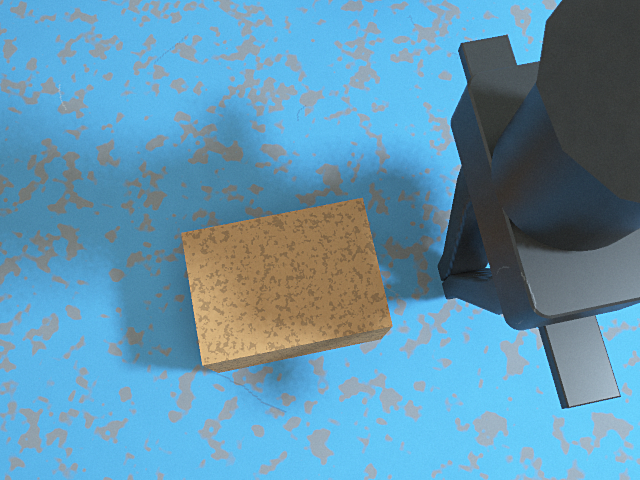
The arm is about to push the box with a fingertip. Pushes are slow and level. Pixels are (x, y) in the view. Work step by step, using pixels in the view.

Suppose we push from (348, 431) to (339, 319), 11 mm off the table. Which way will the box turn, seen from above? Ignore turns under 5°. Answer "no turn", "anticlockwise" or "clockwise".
Center of mass: (287, 289)
Looking along the push, its line passes 24 mm right of the center of mass.
Pushing on the right turns it counterclockwise.
Answer: anticlockwise
